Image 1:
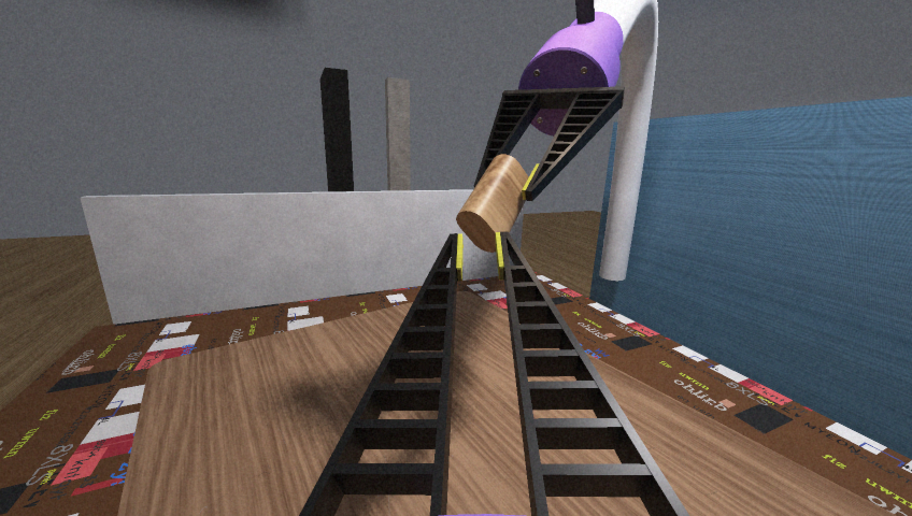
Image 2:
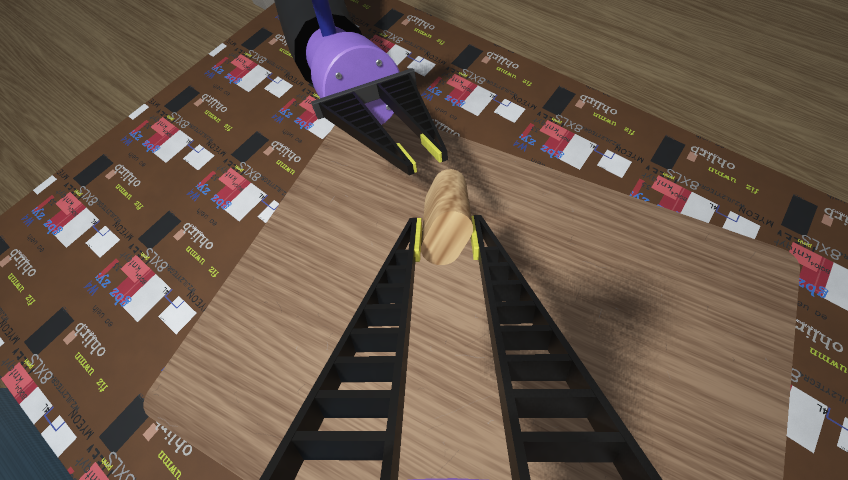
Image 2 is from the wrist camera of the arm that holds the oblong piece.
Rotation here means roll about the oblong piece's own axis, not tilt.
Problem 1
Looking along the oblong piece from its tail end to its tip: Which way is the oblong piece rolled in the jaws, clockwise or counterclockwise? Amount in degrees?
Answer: clockwise, 28°
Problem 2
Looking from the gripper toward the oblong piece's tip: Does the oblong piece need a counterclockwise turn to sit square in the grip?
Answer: yes
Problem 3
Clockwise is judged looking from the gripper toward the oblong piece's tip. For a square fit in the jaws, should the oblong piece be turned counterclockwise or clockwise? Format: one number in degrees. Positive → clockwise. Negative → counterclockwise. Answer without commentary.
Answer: -28
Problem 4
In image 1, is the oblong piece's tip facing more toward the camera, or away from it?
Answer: toward
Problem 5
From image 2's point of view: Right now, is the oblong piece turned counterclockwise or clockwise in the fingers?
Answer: clockwise
